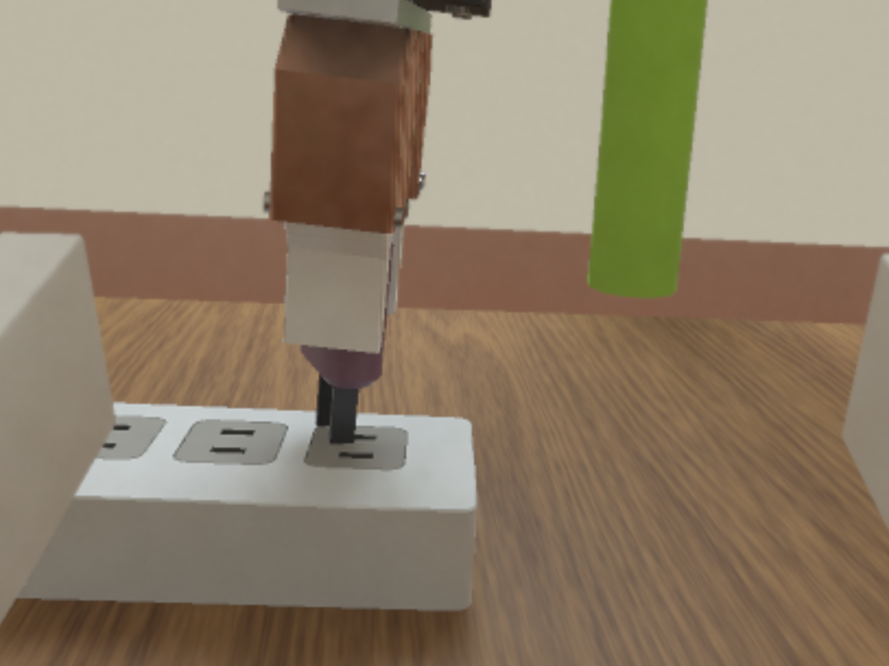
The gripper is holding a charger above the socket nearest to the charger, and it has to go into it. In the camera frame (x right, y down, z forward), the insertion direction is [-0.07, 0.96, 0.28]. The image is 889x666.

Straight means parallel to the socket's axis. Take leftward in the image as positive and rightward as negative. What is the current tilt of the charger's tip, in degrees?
3.1°
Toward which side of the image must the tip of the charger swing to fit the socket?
Right
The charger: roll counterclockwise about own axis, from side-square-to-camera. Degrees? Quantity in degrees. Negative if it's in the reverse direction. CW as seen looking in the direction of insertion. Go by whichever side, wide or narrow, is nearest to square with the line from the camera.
17.5
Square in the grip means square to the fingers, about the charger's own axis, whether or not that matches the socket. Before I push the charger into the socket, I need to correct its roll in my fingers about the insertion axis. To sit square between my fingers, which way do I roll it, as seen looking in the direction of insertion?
Clockwise
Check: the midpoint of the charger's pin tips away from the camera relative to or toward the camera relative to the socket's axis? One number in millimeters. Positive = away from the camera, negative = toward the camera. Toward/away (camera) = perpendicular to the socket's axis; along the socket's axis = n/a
7.1
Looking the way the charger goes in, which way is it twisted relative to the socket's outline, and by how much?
Counterclockwise, 21.3°
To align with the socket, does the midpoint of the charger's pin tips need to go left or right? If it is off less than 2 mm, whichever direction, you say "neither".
Right
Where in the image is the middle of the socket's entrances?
[358, 446]
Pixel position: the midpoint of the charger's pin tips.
[334, 434]
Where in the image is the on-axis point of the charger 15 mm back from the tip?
[338, 378]
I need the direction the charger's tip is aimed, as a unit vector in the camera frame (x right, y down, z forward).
[-0.12, 0.96, 0.27]
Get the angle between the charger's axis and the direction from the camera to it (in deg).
69.6
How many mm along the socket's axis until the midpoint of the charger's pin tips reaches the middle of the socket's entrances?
0.4 mm
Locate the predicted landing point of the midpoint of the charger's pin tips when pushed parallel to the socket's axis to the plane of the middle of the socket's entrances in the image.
[334, 435]
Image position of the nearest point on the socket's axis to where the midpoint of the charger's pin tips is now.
[358, 444]
